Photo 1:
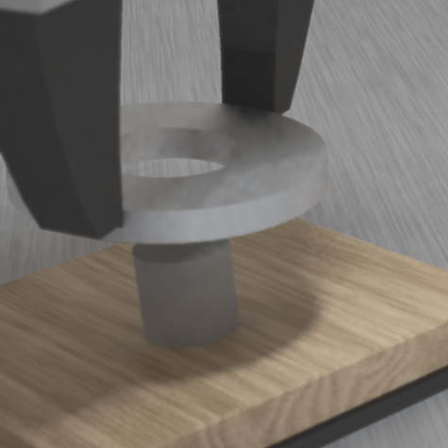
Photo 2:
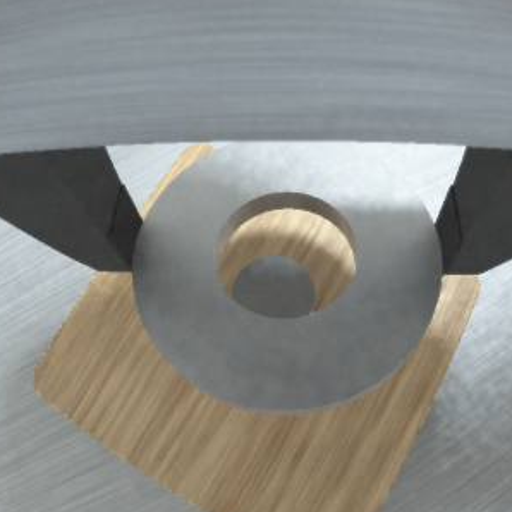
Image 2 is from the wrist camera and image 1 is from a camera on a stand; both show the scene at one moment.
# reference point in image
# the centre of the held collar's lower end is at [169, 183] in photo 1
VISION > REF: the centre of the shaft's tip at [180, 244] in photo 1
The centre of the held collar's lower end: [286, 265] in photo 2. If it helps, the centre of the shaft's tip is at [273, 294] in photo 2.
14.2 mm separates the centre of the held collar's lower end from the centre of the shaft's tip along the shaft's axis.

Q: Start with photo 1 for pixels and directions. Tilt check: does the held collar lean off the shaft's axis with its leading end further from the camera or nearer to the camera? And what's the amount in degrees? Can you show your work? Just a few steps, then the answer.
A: If it were straight, the held collar would be seen about 72° from end-on
It's seen about 69° from end-on
Its back end leans 72 - 69 = 3° nearer to the camera, so its leading end points further from the camera
So: 3° further

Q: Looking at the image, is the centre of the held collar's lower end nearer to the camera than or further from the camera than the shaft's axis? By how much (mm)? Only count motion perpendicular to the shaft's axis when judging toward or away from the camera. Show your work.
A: Photo 1: leading end at [169, 183], shaft at [180, 244]
Photo 2: leading end at [286, 265], shaft at [273, 294]
Let g be the gap along the axis, d the offset away from photo 1's camera, and s the offset to the right in photo 1
s ≈ -0.5 mm
In photo 1 it looks 12.0 mm out along the axis: 0.94 g + 0.35 d = 12.0
In photo 2 it looks 3.8 mm across the axis (right is positive): -0.95 d - 0.31 s = 3.8
Solving: g = 14.2 mm, d = -3.8 mm
So: 3.8 mm nearer

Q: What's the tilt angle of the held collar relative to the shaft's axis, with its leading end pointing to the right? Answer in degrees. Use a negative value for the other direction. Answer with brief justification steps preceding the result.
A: Leading end at [169, 183]
10 mm back along its center line: [167, 133]
If it were straight, that would be at [162, 133]
The difference has a component of 5.2 px to the right
At about 5.33 px/mm, that's 5.2 / 5.33 = 1.0 mm
Its back end leans asin(1.0 / 10) = 6° that way, so its leading end points to the left
So: -6
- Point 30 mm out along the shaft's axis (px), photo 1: [160, 98]
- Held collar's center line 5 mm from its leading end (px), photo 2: [285, 254]
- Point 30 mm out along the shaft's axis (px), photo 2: [262, 241]
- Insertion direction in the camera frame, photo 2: [-0.04, 0.40, 0.92]
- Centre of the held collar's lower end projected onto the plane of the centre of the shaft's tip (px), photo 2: [288, 287]
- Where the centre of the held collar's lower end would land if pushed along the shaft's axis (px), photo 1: [179, 252]
